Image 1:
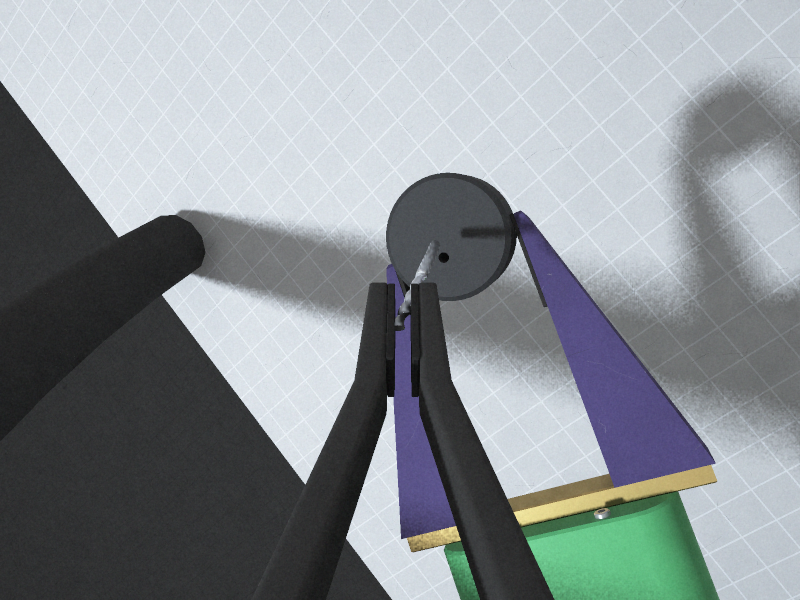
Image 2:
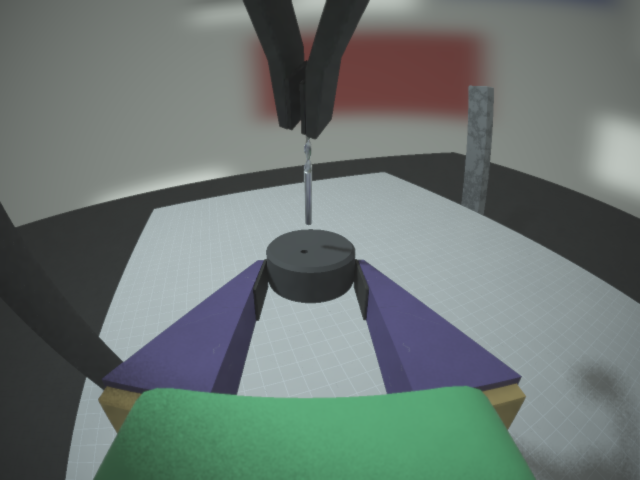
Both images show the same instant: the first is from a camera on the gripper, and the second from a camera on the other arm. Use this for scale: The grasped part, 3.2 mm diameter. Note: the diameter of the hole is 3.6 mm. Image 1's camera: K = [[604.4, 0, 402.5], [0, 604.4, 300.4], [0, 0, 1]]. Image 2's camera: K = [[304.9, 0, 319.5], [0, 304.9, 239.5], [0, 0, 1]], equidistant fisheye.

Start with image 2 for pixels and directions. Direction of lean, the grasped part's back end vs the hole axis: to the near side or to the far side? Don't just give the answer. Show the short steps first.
If it were straight, the grasped part would be seen about 67° from end-on
It's seen about 52° from end-on
Its back end leans 67 - 52 = 15° to the near side, so its leading end points to the far side
Answer: near side

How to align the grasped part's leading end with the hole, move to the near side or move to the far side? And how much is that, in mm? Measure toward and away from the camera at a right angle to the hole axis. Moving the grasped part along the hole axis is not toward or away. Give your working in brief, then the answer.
Image 2: leading end at (308, 223), hole at (304, 251)
Image 1: leading end at (435, 244), hole at (443, 257)
Let g be the gap along the axis, d the offset away from image 2's camera, and s the offset to the right in image 2
s ≈ 2.1 mm
In image 2 it looks 12.7 mm out along the axis: 0.88 g + 0.47 d = 12.7
In image 1 it looks -4.7 mm across the axis (down is positive): -1.0 d - 0.03 s = -4.7
Solving: g = 12.0 mm, d = 4.6 mm
Answer: near side, 4.6 mm

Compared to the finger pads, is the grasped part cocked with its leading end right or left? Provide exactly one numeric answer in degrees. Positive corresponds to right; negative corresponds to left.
+11

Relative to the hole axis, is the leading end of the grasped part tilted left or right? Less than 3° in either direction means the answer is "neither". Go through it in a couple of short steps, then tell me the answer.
Leading end at (308, 223)
30 mm back along its center line: (308, 164)
If it were straight, that would be at (308, 158)
The difference has a component of 0.7 px left
At about 2.44 px/mm, that's 0.7 / 2.44 = 0.3 mm
Its back end leans asin(0.3 / 30) = 1° that way, so its leading end points right
Answer: neither
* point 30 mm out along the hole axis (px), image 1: (419, 267)
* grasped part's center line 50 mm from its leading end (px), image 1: (405, 310)
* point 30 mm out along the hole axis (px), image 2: (303, 187)
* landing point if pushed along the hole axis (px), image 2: (308, 246)
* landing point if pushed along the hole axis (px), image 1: (444, 242)
